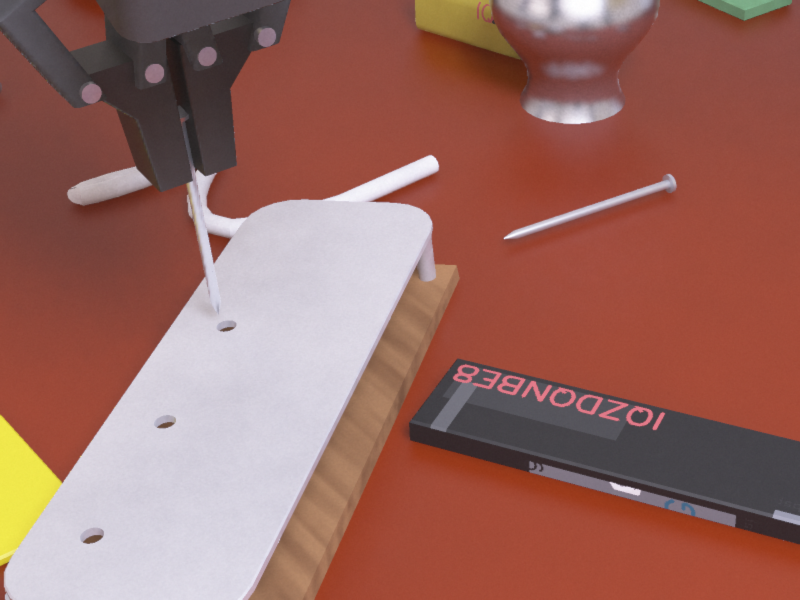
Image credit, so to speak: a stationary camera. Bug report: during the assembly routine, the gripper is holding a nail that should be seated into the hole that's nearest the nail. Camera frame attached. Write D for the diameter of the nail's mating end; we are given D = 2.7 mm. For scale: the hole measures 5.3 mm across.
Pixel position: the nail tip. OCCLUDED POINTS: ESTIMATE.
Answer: [218, 313]

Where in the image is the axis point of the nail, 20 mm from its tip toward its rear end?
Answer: [205, 252]

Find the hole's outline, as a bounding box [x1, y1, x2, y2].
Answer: [216, 320, 236, 331]

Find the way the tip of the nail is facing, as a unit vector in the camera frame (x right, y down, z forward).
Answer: [0.08, 0.77, 0.63]

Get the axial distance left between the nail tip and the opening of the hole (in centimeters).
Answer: 0.25

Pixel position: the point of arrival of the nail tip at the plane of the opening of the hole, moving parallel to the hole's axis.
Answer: [219, 321]

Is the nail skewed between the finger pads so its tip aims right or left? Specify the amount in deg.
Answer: 2° right

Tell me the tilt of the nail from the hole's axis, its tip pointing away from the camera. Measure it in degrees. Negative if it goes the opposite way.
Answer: 7

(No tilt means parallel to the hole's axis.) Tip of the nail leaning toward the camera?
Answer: No

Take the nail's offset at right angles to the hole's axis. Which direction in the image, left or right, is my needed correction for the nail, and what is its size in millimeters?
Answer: Right, 1.4 mm

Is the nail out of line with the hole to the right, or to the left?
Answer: left

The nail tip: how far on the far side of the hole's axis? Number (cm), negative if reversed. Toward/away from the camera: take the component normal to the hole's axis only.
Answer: 0.26

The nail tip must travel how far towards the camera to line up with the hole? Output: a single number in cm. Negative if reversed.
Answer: 0.26

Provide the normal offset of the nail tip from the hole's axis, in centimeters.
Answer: 0.30
